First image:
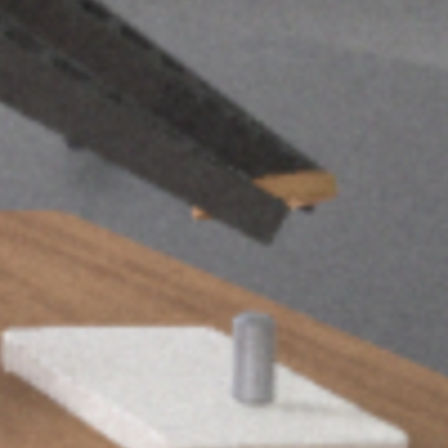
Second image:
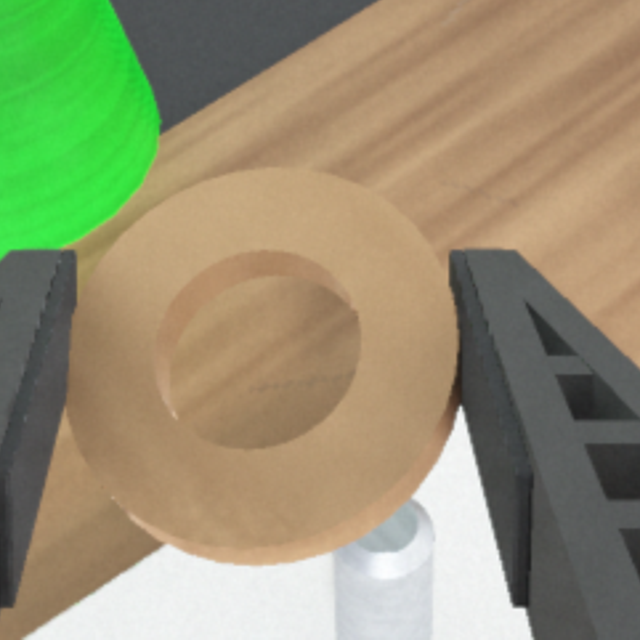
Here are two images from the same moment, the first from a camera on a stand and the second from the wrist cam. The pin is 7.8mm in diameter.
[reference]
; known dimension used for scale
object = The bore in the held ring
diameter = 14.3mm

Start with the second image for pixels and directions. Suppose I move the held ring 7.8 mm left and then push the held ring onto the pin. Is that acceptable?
No. That move goes the wrong way. Swing the held ring's back end 10° right and 16° to the far side, pivoting on its lower end. Move the held ring 7.8 mm right. Then push it straight on.
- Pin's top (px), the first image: (254, 314)
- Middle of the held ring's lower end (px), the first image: (266, 206)
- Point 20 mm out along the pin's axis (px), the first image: (257, 207)
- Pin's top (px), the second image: (383, 523)
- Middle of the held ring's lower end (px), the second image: (269, 370)
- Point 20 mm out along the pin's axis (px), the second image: (382, 354)
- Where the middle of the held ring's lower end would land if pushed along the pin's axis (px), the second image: (280, 530)
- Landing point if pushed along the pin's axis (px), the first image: (263, 307)

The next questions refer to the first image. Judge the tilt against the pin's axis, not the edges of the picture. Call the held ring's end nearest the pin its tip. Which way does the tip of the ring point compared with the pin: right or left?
Right

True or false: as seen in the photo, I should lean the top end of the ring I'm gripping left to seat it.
False

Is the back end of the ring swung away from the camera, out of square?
Yes

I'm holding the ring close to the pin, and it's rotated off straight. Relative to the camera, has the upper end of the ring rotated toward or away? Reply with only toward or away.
away
